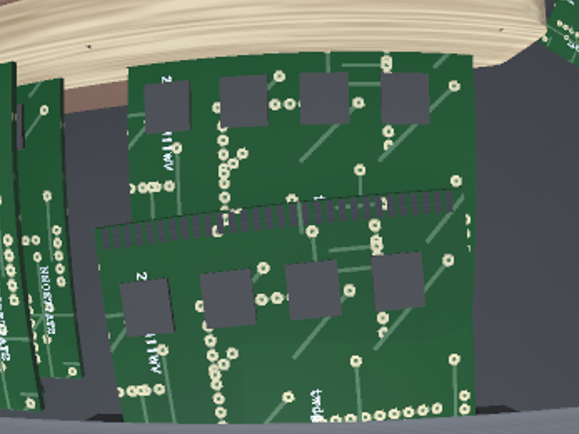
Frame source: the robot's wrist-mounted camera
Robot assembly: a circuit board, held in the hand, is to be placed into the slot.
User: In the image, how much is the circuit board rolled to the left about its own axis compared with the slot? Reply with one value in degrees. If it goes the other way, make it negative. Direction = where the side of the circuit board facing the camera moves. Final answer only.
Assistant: -4

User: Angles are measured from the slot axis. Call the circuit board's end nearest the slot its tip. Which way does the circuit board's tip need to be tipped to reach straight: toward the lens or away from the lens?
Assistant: Toward the lens, by 5°.

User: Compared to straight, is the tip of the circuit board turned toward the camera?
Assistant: No

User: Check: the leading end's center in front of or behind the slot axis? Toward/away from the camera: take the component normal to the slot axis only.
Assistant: behind
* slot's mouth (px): x=288, y=25
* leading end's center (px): x=275, y=203
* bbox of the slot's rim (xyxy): [88, 28, 500, 48]
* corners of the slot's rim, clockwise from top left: x=88, y=45, x=500, y=28, x=496, y=32, x=93, y=48
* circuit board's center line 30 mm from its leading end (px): x=295, y=381
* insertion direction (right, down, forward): [-0.02, -0.97, -0.23]
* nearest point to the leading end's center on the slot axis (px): x=293, y=205
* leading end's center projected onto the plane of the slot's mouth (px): x=272, y=43
